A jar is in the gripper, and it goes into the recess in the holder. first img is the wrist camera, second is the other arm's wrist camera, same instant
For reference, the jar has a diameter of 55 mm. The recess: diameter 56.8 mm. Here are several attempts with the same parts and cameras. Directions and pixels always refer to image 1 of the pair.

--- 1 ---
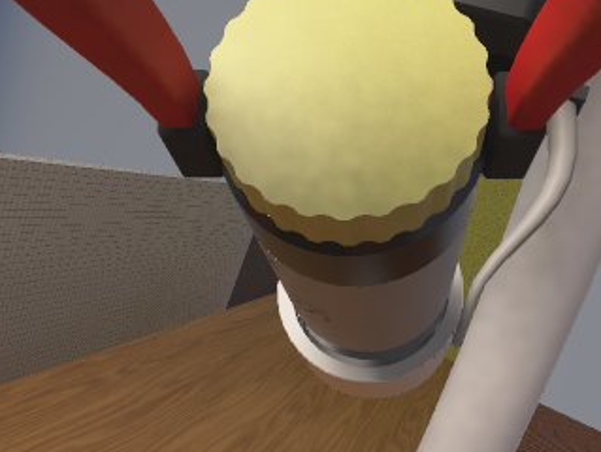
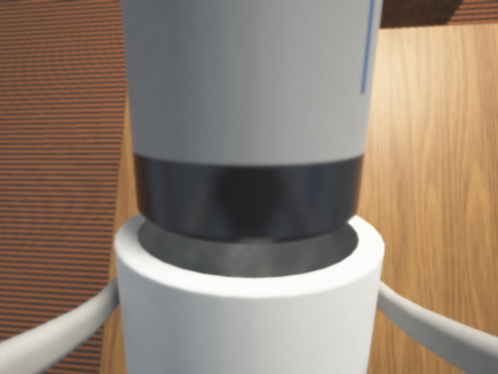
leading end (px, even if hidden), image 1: (370, 284)
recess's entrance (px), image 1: (370, 290)

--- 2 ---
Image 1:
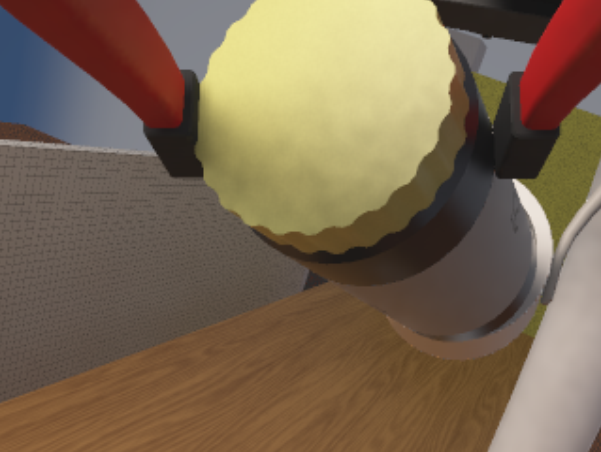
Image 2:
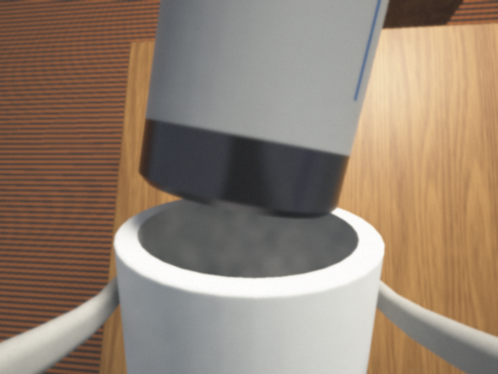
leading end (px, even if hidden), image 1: (456, 264)
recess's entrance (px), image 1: (456, 249)
